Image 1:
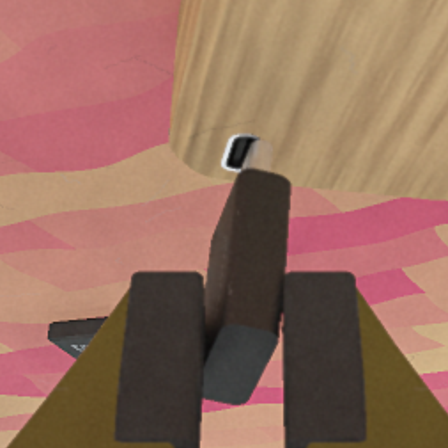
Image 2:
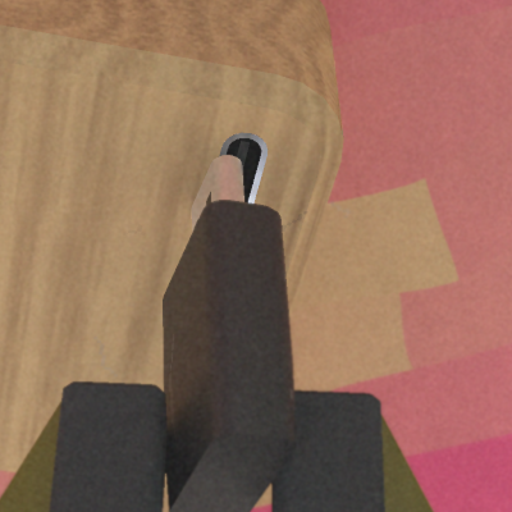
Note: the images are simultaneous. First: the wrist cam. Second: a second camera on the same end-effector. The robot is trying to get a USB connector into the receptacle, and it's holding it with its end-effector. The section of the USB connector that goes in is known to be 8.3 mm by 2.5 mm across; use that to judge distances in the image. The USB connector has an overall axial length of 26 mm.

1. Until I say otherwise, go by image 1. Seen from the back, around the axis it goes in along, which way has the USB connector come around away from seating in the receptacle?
Clockwise
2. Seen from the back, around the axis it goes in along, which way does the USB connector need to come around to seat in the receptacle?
Counterclockwise
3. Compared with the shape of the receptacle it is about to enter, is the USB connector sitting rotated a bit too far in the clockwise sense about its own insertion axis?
Yes
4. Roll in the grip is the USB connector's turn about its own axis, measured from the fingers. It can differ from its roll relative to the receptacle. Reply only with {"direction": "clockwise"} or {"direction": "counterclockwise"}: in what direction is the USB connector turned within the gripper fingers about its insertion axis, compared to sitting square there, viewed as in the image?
{"direction": "clockwise"}
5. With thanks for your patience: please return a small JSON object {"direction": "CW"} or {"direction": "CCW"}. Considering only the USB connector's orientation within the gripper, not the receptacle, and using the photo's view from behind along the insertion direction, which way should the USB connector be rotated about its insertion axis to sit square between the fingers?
{"direction": "CCW"}
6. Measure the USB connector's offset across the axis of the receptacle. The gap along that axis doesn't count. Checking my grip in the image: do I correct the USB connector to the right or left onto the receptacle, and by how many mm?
Left, 1.7 mm
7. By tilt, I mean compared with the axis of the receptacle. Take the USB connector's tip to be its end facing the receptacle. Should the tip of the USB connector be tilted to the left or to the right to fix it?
The tip should be tilted to the left.
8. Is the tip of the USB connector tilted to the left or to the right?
The tip is tilted to the right.
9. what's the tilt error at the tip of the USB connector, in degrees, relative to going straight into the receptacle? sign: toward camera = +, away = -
-14°
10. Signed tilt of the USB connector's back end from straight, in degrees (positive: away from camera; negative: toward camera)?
-14°
